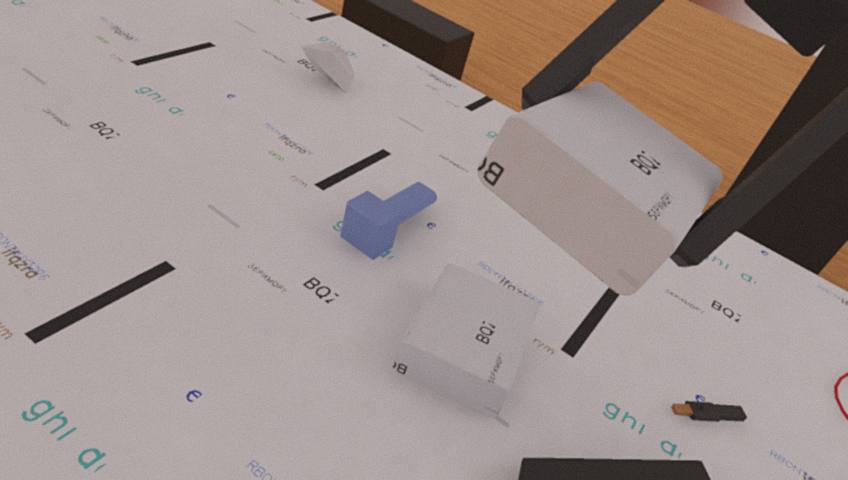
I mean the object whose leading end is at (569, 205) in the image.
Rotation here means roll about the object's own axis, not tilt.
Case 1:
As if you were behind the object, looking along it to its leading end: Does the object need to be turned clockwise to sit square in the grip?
no
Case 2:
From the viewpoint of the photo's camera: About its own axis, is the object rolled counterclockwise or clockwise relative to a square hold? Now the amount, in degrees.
counterclockwise, 8°
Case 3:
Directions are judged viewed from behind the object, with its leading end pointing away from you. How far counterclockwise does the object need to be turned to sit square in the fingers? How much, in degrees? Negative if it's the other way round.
+8
